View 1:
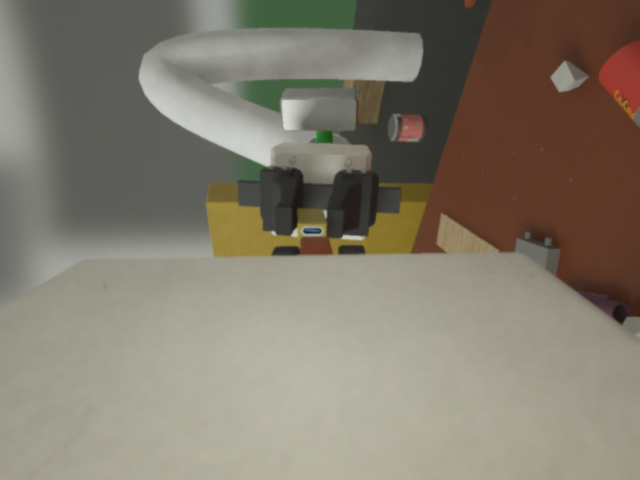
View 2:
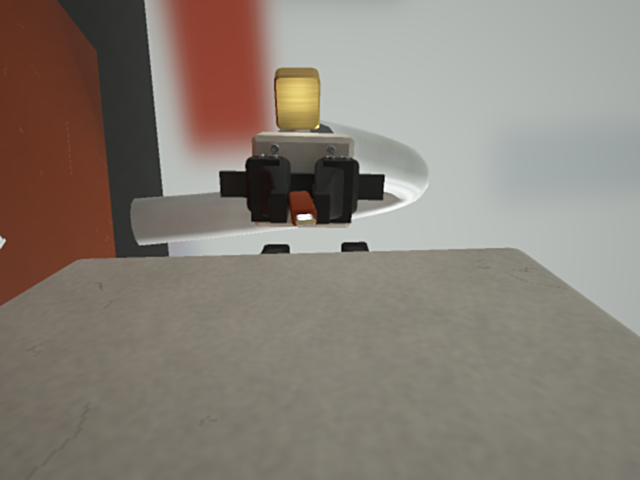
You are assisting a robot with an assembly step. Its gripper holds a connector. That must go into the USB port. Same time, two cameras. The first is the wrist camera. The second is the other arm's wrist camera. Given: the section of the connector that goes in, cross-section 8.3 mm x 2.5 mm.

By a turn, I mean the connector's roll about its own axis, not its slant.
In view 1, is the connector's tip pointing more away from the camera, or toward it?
away
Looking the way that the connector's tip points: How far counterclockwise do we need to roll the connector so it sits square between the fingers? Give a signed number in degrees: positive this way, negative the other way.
3.5
